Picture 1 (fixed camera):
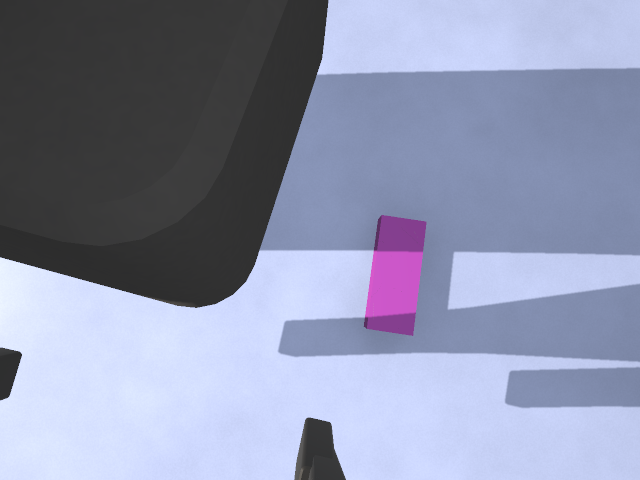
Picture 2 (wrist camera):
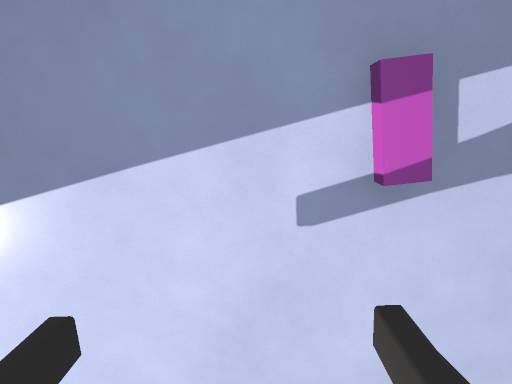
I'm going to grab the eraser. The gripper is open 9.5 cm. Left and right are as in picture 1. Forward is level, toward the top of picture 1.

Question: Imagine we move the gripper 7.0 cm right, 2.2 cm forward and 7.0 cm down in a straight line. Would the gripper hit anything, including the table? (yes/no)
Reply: yes
